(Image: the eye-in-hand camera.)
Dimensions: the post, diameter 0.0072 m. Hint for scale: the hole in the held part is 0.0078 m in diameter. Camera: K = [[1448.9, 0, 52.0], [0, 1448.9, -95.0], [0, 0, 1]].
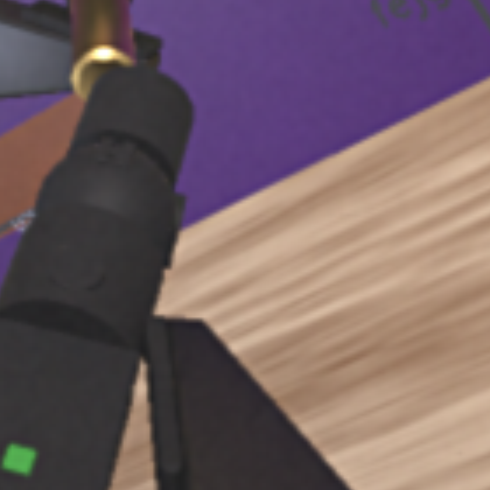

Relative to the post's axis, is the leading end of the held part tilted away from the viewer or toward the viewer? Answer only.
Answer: Toward
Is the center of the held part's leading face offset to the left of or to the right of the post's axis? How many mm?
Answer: Right, 4 mm
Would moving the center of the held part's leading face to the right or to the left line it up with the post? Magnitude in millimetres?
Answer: Left, 4 mm
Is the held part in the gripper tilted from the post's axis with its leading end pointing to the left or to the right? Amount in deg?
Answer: Right, 16°
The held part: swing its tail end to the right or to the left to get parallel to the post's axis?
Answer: Right
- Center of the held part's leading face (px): x=141, y=107
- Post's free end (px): x=105, y=81
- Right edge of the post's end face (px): x=132, y=78
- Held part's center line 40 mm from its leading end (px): x=42, y=407
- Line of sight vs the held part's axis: 41°
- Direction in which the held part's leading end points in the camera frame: [0.26, -0.51, 0.82]
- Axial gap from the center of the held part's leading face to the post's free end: 6 mm
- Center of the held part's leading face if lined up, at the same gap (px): x=107, y=107
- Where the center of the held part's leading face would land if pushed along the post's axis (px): x=138, y=80
